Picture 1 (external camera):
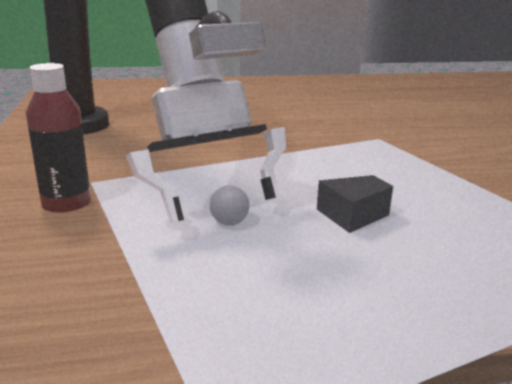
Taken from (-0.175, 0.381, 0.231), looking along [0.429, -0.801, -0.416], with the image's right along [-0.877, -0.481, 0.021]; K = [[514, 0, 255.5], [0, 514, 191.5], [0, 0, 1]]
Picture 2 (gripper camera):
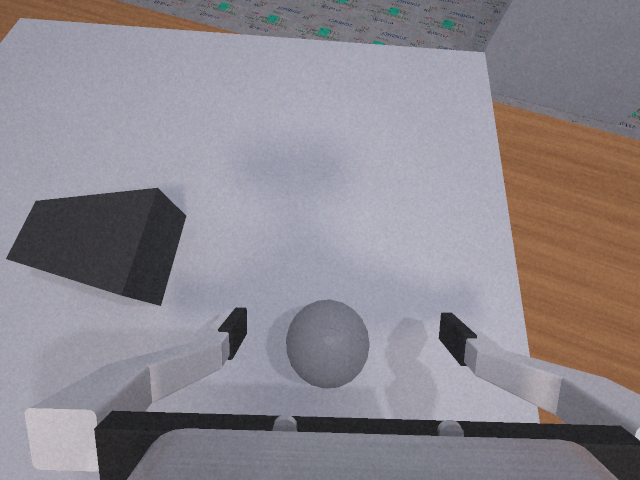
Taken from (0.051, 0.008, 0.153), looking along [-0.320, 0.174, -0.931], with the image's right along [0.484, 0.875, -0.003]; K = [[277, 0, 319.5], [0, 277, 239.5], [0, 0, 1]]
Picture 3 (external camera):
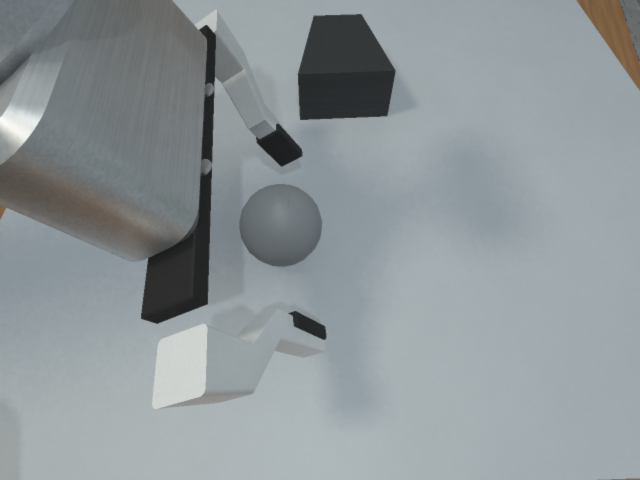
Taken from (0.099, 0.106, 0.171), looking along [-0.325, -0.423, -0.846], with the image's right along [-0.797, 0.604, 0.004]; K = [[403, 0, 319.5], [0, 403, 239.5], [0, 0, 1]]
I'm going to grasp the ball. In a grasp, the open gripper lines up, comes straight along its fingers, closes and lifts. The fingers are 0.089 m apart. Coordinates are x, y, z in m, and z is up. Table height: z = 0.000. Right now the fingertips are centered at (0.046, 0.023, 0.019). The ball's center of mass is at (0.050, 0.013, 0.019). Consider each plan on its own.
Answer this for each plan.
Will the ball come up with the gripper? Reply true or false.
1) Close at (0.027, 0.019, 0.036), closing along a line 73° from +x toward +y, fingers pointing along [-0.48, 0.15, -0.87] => false
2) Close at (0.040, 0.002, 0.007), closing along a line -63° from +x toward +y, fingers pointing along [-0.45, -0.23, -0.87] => true
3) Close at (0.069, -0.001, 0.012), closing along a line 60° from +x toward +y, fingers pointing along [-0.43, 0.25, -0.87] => false
